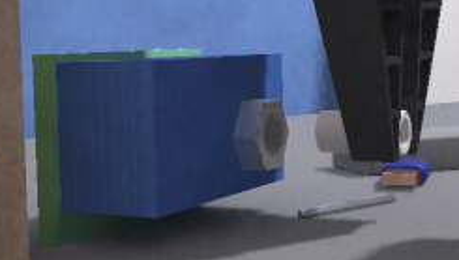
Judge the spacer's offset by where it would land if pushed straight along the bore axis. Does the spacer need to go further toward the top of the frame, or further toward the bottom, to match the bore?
Further toward the bottom
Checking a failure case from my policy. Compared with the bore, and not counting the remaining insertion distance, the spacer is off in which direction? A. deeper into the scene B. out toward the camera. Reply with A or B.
A
